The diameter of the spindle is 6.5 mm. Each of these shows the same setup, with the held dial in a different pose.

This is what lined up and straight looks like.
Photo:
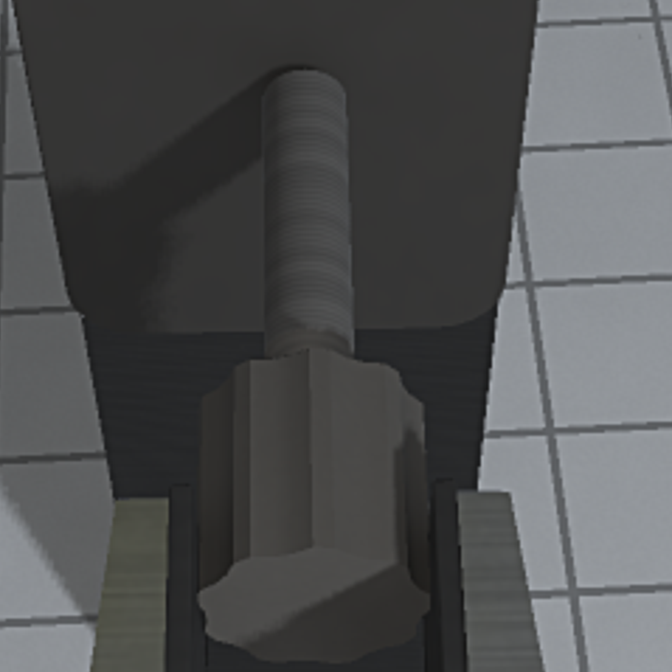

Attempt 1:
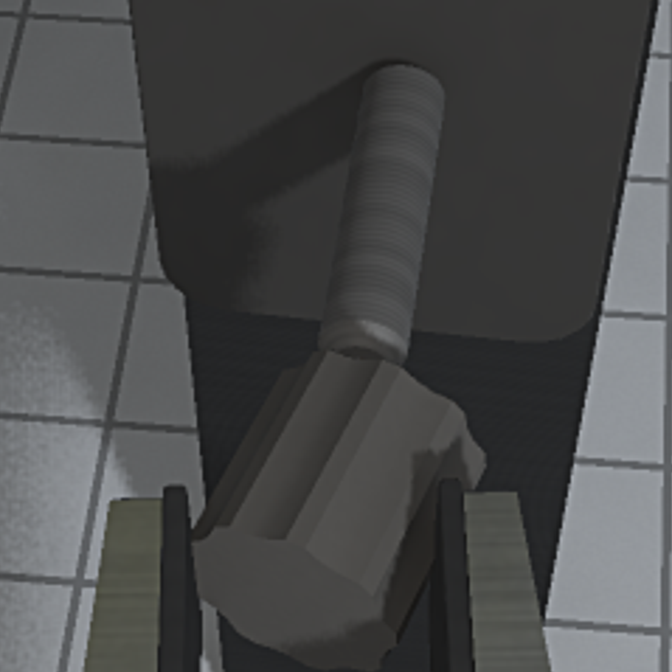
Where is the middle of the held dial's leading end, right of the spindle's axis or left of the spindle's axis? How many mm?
right, 2.2 mm

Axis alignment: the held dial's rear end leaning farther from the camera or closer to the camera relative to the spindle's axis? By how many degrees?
farther, 1 degree

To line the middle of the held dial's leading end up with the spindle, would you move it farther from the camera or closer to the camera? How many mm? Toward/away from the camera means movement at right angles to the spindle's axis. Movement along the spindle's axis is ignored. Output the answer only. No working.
closer, 0.2 mm

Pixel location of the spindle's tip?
(360,363)

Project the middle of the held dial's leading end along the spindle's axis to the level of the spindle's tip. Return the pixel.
(390,369)

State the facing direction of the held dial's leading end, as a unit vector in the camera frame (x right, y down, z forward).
[0.42, -0.79, 0.45]

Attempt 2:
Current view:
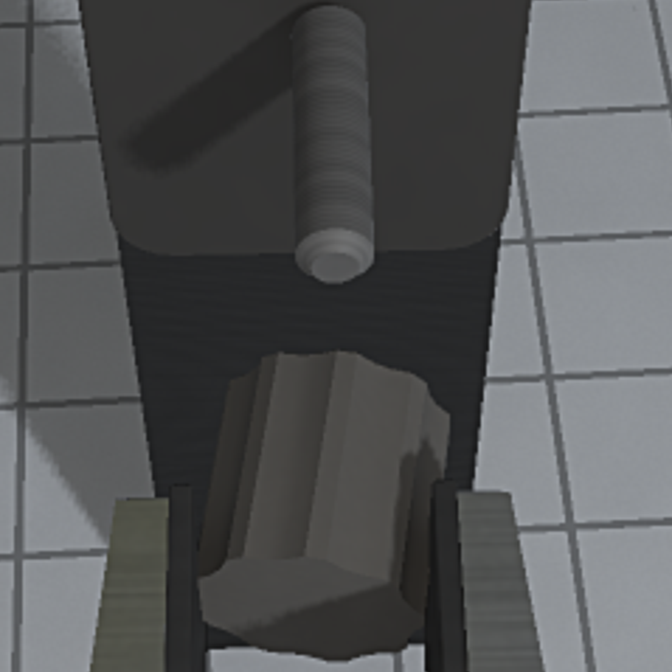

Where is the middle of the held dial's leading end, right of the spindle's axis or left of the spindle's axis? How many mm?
left, 0.1 mm

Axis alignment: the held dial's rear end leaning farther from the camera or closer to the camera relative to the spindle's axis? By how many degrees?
farther, 4 degrees

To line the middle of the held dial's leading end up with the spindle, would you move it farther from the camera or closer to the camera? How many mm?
farther, 11.6 mm

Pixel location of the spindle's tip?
(335,267)

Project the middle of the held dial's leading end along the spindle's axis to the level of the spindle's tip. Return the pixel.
(331,170)

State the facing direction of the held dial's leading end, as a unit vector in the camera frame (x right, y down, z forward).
[0.14, -0.89, 0.44]

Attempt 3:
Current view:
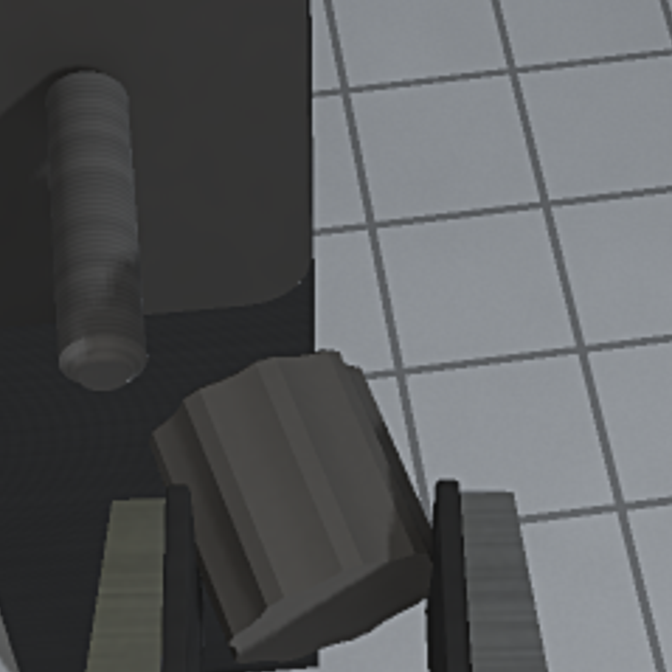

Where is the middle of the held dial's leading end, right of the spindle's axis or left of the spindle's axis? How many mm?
right, 10.5 mm

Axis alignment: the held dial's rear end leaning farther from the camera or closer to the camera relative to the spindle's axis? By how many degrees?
farther, 8 degrees

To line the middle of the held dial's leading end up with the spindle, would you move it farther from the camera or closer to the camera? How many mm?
farther, 4.3 mm

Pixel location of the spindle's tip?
(103,376)

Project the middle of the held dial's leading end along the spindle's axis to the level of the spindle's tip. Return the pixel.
(245,330)

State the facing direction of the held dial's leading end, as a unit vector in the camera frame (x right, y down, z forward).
[-0.36, -0.88, 0.31]

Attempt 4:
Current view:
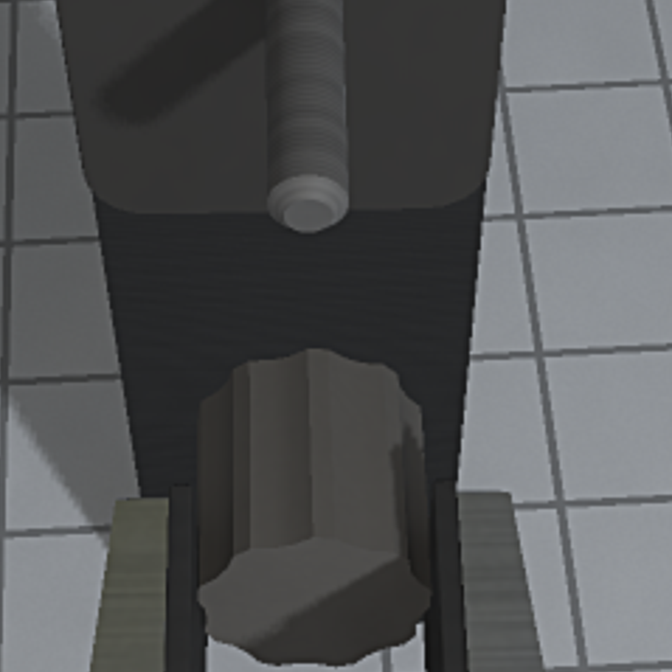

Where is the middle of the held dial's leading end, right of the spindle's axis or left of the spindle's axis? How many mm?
left, 0.2 mm

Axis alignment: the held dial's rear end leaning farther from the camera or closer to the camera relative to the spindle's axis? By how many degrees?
closer, 4 degrees

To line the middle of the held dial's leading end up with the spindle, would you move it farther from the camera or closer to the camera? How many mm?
farther, 4.5 mm

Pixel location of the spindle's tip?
(308,216)

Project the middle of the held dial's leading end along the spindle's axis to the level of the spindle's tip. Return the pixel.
(304,177)

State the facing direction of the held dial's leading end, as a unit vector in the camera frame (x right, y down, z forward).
[-0.02, -0.83, 0.56]

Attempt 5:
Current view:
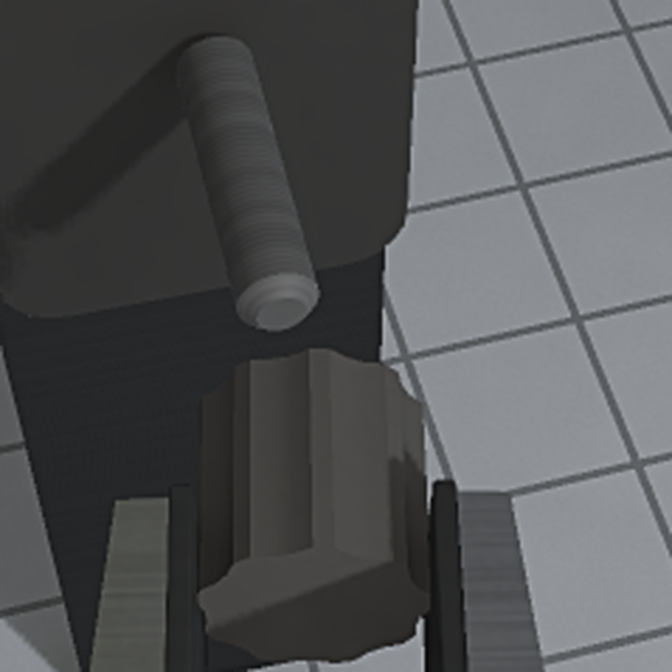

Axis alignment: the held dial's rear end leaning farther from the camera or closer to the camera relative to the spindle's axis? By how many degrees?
closer, 3 degrees

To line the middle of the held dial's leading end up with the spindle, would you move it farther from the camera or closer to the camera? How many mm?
farther, 5.5 mm

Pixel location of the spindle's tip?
(281,314)

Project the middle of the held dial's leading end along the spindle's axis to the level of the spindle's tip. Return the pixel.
(272,271)

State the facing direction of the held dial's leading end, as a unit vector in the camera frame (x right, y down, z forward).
[-0.01, -0.87, 0.50]

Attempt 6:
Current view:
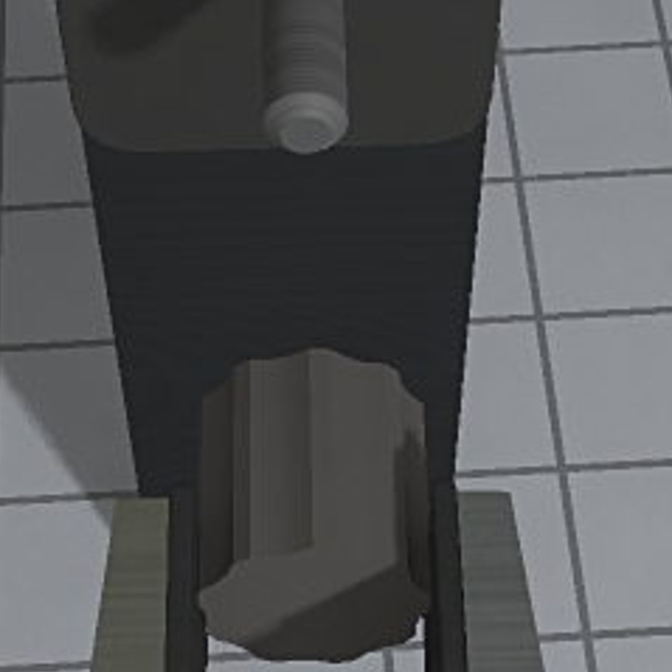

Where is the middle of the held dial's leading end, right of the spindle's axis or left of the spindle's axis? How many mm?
left, 0.2 mm

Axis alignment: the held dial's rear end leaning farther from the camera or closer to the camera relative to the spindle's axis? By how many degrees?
0 degrees

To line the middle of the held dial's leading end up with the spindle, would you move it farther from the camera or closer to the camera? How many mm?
closer, 2.4 mm

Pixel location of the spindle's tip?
(305,135)

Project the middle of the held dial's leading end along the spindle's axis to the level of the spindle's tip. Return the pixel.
(303,157)

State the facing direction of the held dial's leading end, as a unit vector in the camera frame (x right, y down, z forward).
[-0.01, -0.87, 0.50]

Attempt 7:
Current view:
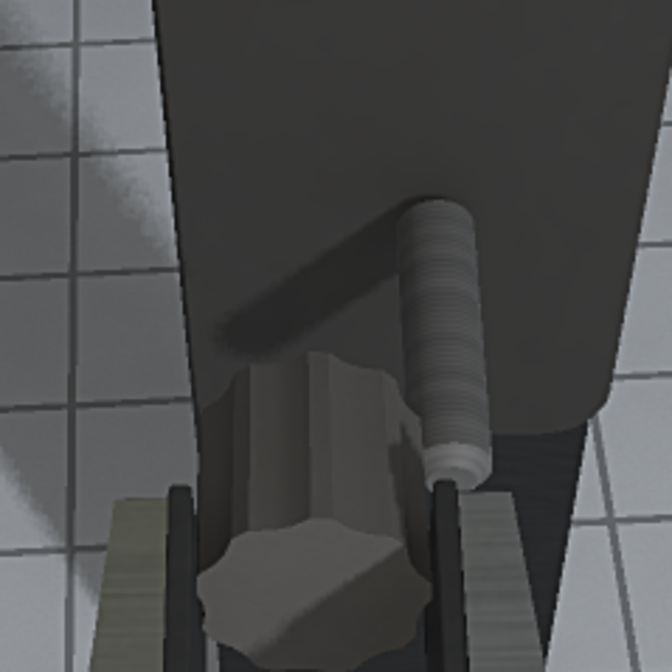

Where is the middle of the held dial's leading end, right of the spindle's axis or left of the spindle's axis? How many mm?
left, 10.4 mm

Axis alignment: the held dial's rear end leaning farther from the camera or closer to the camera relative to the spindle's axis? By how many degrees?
closer, 9 degrees

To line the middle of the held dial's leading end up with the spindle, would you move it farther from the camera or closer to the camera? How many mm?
farther, 11.2 mm

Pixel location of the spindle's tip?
(451,481)

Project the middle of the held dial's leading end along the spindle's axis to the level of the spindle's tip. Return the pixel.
(309,399)

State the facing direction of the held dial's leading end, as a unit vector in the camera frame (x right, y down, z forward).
[0.00, -0.75, 0.66]
